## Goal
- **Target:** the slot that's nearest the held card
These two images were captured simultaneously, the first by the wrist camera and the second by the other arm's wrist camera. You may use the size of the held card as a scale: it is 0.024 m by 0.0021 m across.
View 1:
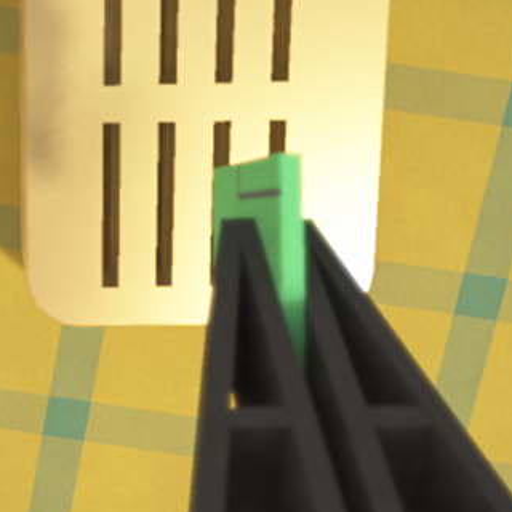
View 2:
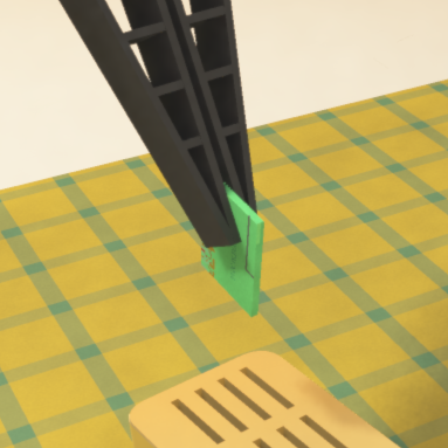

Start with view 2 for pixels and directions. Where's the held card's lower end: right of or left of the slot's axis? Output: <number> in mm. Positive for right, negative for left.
-1
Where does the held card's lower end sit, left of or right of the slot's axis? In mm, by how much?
left, 1 mm
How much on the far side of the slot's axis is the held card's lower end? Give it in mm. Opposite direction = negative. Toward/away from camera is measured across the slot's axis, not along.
-1
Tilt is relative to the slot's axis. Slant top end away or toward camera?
away
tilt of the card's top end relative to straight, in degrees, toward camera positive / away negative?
+12°
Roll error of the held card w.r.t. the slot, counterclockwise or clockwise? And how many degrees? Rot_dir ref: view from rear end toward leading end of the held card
0°
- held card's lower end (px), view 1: (222, 272)
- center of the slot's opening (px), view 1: (165, 205)
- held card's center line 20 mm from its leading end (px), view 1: (262, 279)
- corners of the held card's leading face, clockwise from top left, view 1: (212, 169), (230, 168), (232, 376), (214, 376)
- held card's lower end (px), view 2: (229, 289)
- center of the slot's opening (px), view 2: (243, 398)
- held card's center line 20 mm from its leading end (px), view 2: (231, 232)
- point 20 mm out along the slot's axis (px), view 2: (237, 341)
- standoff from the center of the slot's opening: 37 mm
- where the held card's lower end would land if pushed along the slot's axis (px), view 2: (240, 400)
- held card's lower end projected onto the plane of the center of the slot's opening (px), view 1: (173, 204)
